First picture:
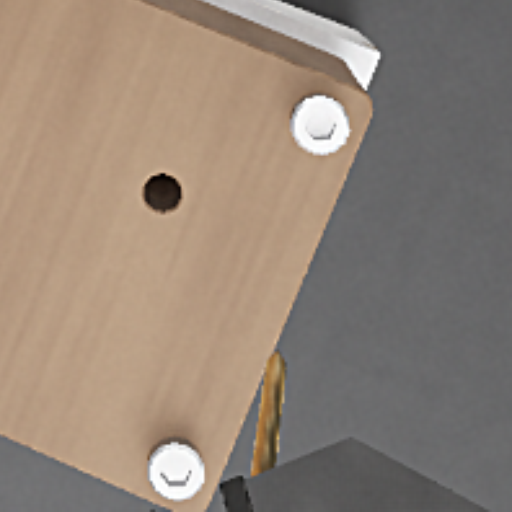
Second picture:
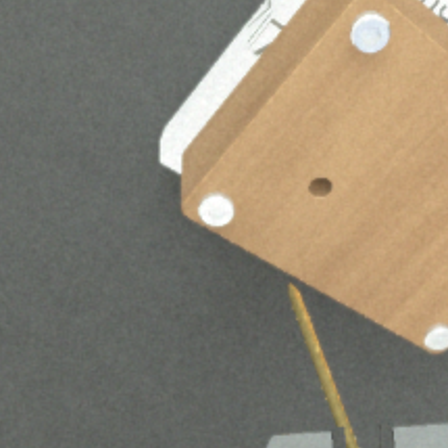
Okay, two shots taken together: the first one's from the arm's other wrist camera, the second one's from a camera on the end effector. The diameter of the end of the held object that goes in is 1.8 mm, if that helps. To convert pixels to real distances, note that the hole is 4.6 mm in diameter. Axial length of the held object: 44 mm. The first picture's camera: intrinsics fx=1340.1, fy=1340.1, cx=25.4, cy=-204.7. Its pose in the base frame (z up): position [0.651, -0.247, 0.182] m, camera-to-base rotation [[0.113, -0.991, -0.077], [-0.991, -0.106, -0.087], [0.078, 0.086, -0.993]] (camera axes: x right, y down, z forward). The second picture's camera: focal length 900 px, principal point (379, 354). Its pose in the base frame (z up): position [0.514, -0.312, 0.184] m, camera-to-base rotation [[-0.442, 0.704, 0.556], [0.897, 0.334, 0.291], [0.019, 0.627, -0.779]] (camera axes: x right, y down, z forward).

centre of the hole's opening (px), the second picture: (320, 188)
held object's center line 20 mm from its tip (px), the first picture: (263, 470)
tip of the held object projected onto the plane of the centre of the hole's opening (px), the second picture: (274, 161)
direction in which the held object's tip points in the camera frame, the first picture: [0.24, -0.06, 0.97]
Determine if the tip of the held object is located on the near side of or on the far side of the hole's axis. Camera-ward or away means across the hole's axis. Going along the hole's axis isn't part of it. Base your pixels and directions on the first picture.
far side
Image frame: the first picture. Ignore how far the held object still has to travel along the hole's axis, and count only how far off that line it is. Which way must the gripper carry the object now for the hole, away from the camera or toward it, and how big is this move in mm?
Toward the camera, 5 mm.
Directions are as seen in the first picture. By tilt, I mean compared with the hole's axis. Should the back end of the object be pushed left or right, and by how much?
Right, 9°
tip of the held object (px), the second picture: (290, 283)
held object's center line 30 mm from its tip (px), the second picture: (342, 422)
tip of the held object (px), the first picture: (277, 352)
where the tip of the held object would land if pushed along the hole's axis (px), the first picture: (249, 225)
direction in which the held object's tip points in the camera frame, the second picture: [-0.31, -0.69, 0.66]
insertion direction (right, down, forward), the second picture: [-0.15, -0.71, 0.69]
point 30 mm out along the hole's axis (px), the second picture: (339, 290)
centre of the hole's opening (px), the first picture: (162, 193)
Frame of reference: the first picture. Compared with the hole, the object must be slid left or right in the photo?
Left
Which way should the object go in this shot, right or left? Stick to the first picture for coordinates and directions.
It should go left.
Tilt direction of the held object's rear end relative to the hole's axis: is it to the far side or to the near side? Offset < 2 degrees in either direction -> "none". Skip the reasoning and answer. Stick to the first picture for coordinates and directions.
none
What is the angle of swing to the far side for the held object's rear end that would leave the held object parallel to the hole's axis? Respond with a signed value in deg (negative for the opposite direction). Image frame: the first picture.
-1
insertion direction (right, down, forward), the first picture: [0.09, -0.02, 1.00]
